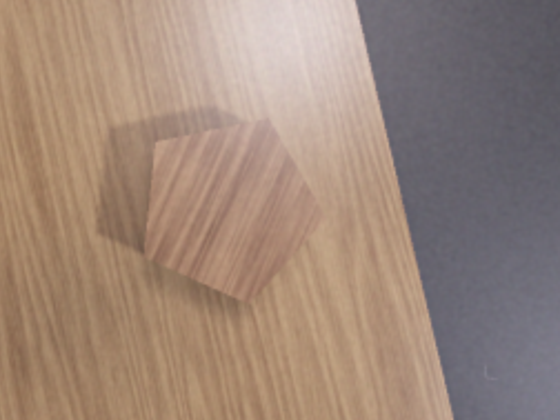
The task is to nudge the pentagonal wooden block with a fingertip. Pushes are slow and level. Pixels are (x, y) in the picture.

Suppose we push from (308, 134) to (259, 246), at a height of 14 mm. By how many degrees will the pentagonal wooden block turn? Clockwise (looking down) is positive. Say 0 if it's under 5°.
33
